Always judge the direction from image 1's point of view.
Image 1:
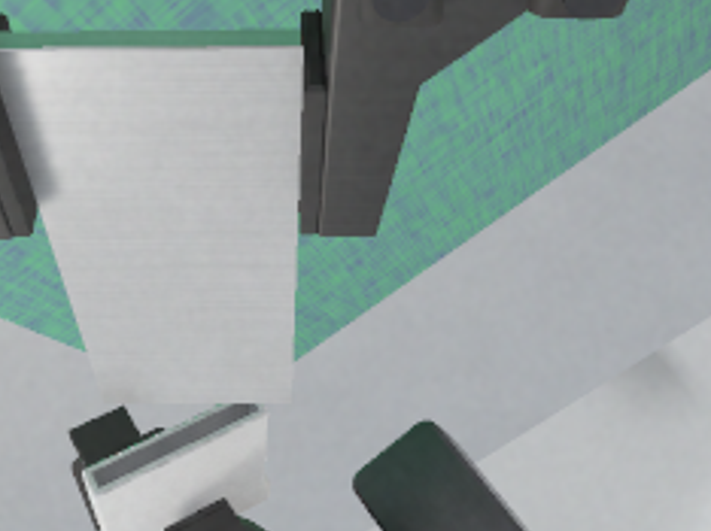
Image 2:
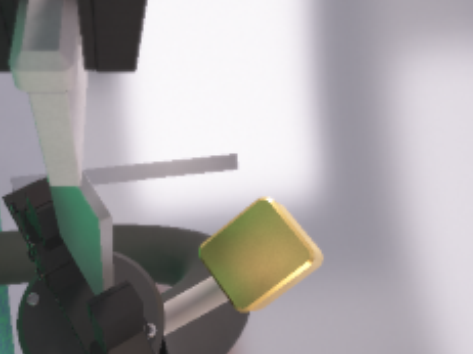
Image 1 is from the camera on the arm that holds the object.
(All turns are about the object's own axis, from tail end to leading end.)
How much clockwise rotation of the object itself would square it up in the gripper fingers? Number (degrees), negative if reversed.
0
